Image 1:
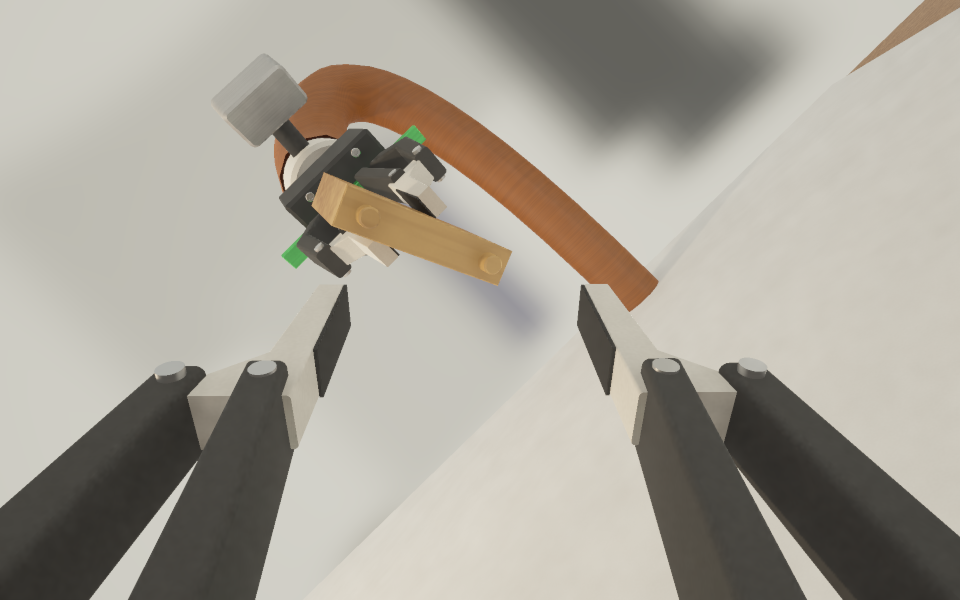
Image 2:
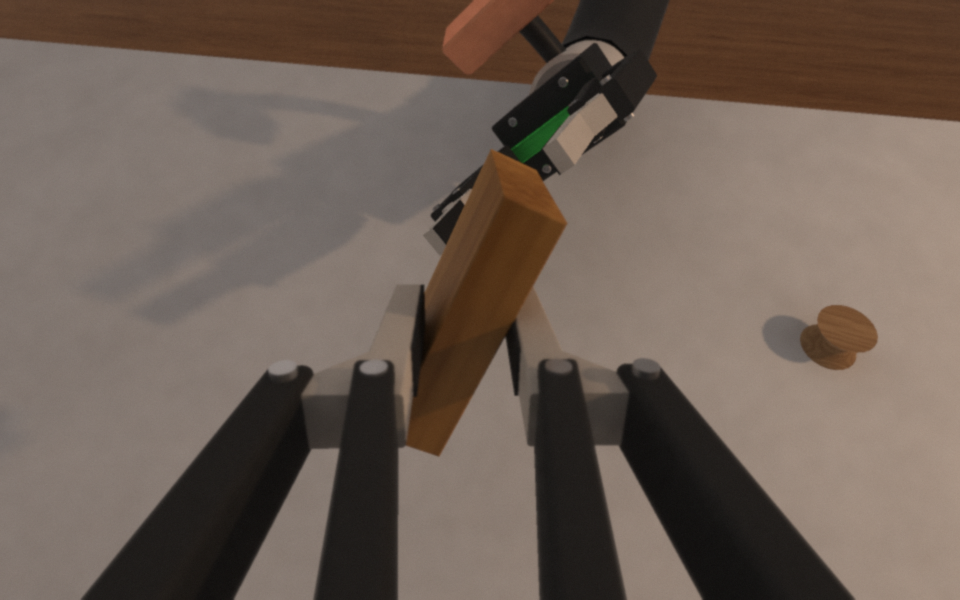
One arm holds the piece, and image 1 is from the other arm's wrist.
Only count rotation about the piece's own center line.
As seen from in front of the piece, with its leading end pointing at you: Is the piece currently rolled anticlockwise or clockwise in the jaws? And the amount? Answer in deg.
Anticlockwise, 24°
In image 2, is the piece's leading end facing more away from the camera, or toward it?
Away
